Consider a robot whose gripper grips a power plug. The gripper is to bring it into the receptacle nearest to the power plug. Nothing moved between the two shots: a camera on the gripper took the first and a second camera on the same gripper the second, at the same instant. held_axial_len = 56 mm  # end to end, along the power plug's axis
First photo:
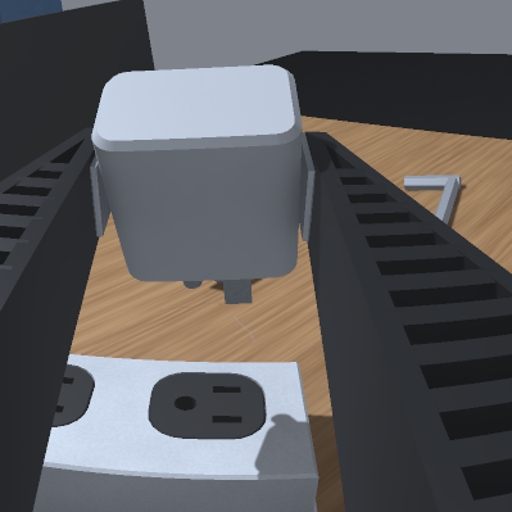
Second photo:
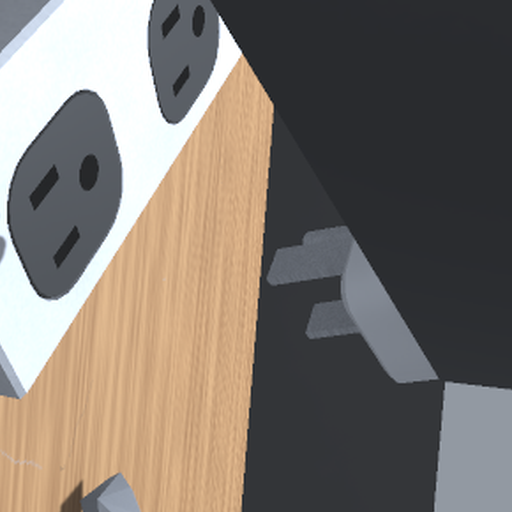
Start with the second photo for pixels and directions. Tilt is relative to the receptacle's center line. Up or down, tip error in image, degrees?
Down 20°

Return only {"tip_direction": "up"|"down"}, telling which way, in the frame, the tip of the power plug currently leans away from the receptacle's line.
{"tip_direction": "down"}

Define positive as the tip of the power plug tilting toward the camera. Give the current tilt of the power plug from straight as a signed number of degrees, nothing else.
-17

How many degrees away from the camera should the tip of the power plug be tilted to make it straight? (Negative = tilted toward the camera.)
-17°

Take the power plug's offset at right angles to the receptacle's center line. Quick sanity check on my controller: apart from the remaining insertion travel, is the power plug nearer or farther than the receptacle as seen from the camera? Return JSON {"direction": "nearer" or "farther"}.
{"direction": "farther"}

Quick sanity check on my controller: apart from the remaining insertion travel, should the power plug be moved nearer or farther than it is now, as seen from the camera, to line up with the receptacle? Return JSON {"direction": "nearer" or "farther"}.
{"direction": "nearer"}

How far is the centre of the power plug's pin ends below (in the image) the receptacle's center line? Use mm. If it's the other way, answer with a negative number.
3.8
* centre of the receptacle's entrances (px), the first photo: [207, 403]
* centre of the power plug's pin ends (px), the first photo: [217, 281]
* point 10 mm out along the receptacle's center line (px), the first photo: [207, 375]
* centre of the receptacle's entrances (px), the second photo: [71, 196]
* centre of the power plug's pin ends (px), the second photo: [299, 272]
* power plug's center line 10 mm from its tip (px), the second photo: [356, 263]
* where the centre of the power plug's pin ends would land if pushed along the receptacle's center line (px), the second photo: [70, 220]
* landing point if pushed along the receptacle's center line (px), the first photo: [216, 396]

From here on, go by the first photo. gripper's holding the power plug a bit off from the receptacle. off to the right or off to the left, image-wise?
to the right

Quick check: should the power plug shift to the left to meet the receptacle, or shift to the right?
It should shift to the left.

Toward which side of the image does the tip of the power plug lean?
Right

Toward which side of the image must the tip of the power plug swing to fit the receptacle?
Left
